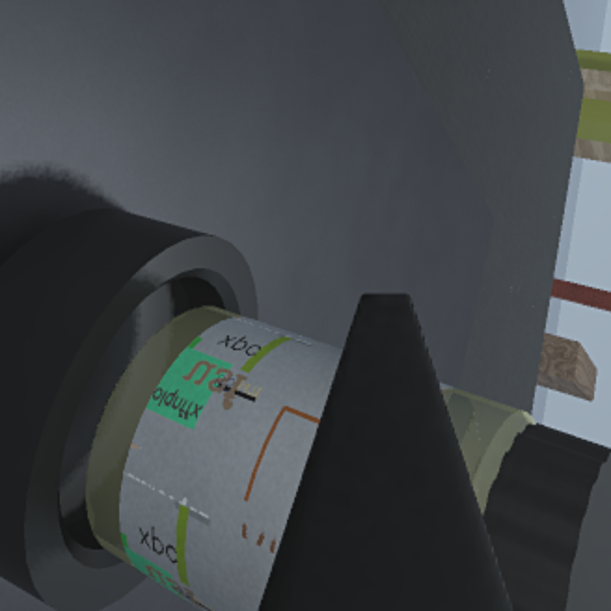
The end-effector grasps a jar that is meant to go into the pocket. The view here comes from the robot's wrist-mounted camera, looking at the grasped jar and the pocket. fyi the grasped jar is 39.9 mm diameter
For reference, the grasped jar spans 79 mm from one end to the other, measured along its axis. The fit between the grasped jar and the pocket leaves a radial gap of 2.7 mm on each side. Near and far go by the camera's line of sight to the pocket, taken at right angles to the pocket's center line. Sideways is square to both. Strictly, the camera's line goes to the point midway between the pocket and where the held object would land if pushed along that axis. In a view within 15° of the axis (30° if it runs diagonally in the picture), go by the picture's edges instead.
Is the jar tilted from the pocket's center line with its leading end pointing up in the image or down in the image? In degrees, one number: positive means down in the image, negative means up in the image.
-1

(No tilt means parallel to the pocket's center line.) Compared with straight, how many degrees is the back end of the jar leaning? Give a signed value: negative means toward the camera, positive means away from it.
-7°

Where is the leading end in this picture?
(170, 420)

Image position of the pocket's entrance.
(164, 406)

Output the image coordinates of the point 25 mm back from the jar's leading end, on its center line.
(276, 469)

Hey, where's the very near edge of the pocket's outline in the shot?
(97, 379)

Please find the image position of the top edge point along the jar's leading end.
(214, 319)

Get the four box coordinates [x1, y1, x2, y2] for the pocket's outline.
[68, 280, 236, 552]

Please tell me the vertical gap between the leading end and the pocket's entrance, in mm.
3.1

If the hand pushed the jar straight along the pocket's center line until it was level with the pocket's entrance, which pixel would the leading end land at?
(157, 414)

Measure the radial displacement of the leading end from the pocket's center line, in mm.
1.9
